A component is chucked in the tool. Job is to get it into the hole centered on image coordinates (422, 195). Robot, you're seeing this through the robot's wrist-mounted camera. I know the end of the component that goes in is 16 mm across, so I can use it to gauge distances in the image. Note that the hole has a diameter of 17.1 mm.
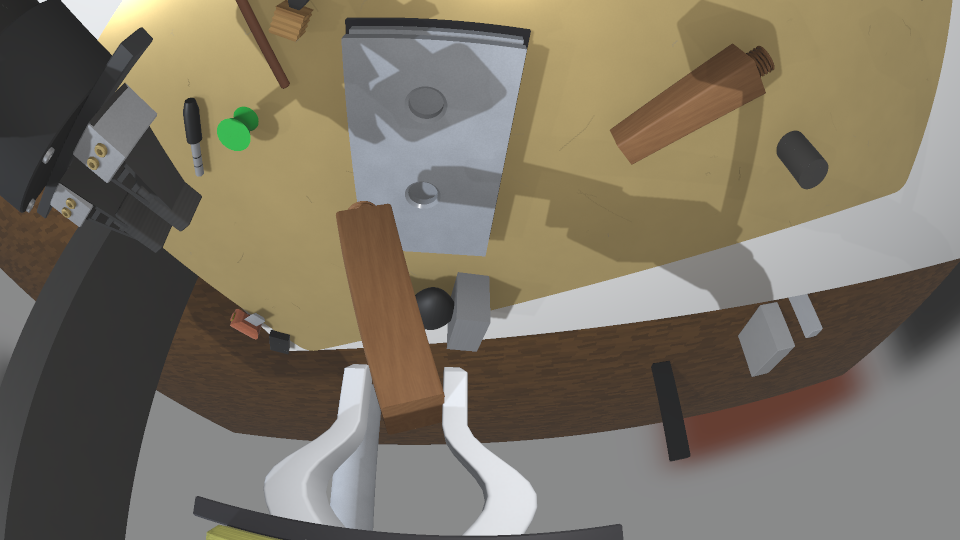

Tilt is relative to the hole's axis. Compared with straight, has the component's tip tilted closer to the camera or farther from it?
Farther from the camera.
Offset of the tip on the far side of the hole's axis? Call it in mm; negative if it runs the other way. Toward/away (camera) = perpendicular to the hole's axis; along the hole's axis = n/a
-18.2
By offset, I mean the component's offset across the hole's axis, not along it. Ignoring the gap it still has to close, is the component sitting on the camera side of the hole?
Yes
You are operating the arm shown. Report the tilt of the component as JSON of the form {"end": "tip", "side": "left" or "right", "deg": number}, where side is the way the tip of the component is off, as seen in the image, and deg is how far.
{"end": "tip", "side": "left", "deg": 16}
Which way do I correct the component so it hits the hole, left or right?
right
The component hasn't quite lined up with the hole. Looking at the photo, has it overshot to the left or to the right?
It has overshot to the left.
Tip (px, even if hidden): [362, 214]
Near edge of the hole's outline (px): [425, 184]
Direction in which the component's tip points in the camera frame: [-0.35, -0.64, 0.68]
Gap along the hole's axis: 41.5 mm
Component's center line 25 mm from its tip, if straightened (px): [351, 256]
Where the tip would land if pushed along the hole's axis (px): [377, 160]
